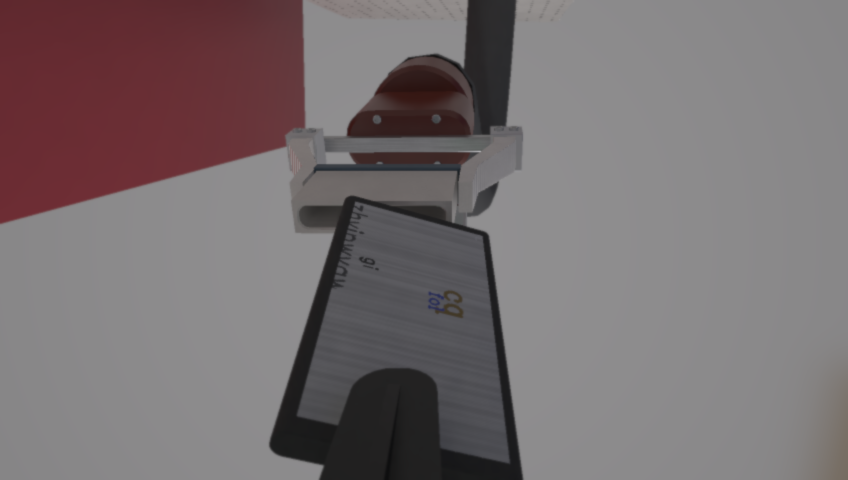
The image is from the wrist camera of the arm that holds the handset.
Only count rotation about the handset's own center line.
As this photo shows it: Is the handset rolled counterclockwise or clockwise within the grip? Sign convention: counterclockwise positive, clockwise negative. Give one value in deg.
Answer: -19
